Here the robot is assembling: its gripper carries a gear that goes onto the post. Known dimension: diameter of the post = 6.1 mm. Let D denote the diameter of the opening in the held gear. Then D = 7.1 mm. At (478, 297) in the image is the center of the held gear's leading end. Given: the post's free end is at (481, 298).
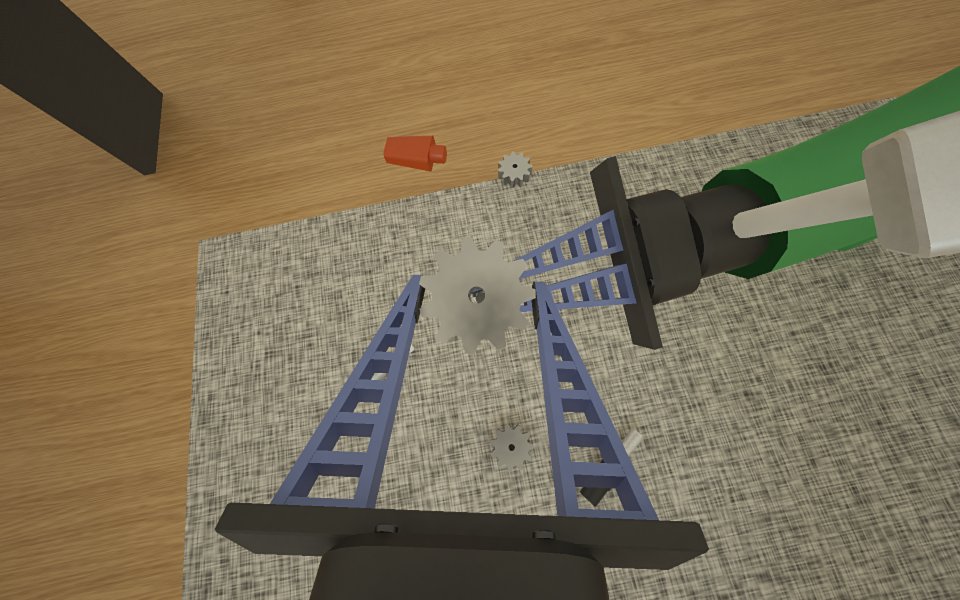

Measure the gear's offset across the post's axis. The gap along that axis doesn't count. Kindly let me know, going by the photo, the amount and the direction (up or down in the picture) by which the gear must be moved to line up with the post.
Down, 1.3 mm
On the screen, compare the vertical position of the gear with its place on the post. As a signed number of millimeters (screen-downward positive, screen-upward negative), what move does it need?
+1.3 mm
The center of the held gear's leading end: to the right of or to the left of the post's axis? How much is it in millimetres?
left, 1.7 mm
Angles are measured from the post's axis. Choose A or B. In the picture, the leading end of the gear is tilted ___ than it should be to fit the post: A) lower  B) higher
A
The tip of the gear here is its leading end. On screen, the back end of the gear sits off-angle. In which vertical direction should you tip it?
Down
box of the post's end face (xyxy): [475, 292, 487, 304]
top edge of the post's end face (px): (481, 292)
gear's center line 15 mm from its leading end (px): (476, 295)
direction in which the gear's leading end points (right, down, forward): [0.02, 0.04, 1.00]
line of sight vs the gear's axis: 4°
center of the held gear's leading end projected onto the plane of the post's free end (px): (478, 295)
